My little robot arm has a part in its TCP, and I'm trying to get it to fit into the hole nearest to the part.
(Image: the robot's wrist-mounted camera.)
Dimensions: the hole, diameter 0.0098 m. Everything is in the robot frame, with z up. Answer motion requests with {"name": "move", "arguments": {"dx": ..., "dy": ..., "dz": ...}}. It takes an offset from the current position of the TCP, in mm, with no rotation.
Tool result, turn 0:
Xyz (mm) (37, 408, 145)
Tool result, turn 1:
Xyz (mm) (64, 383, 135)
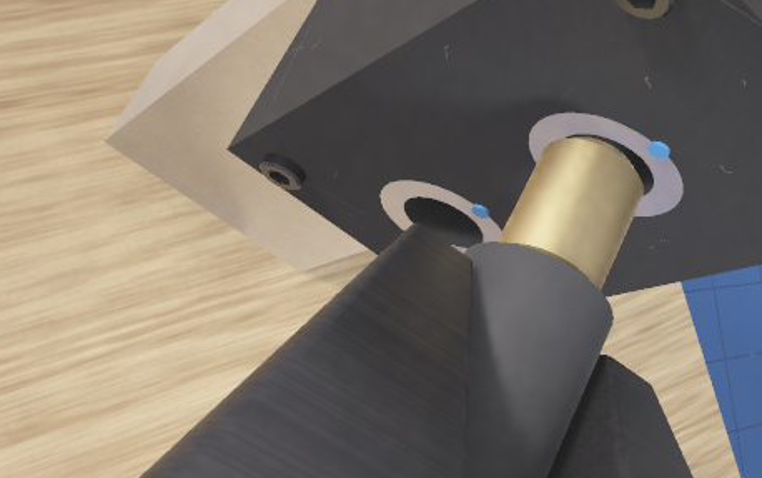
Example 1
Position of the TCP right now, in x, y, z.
(64, 383, 135)
